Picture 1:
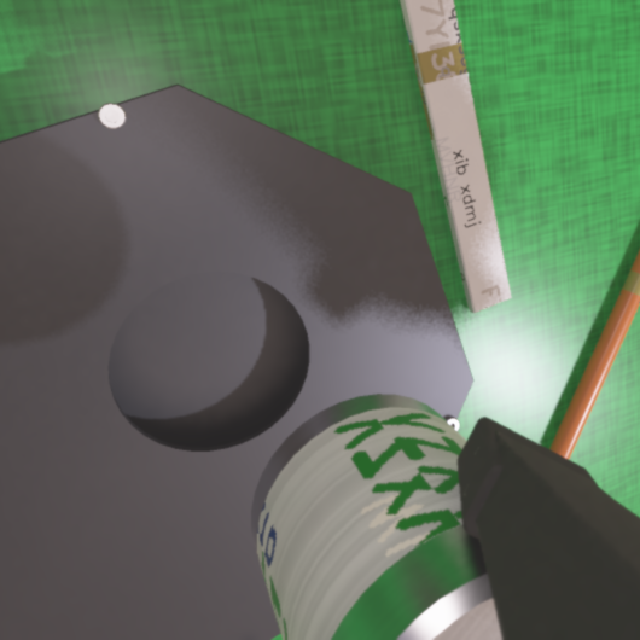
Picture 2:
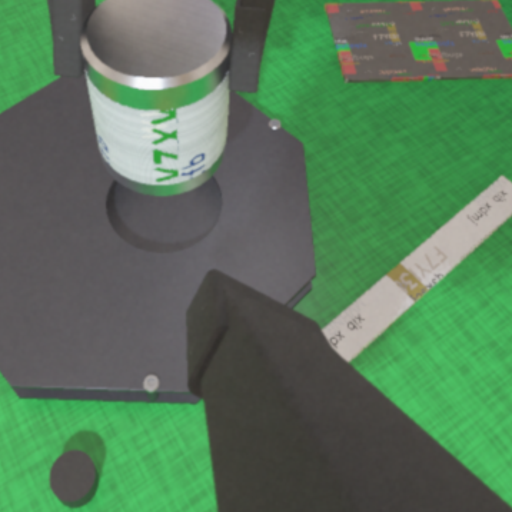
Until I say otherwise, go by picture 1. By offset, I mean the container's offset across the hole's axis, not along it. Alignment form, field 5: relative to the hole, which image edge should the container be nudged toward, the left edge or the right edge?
Left edge

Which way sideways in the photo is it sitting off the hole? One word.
right

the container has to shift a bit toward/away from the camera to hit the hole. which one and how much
toward, 12.7 mm
